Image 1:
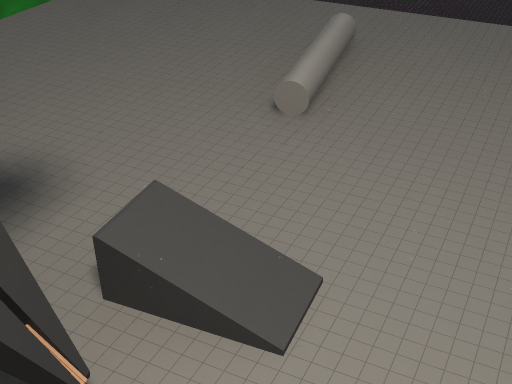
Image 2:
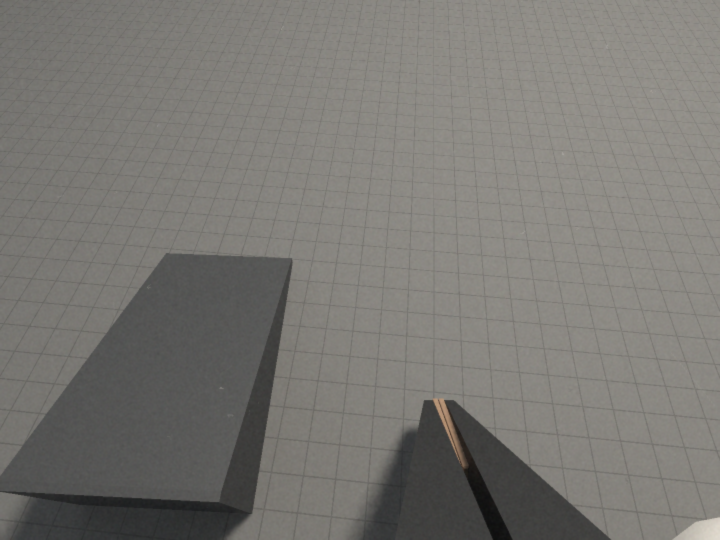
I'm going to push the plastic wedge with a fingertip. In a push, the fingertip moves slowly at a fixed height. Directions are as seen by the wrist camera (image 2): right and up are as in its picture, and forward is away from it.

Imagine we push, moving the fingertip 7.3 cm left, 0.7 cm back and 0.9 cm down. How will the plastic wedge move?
It slides, and turns clockwise by about 30° (seen from above).

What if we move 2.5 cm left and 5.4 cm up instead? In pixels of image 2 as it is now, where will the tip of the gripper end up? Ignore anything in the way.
(351, 228)
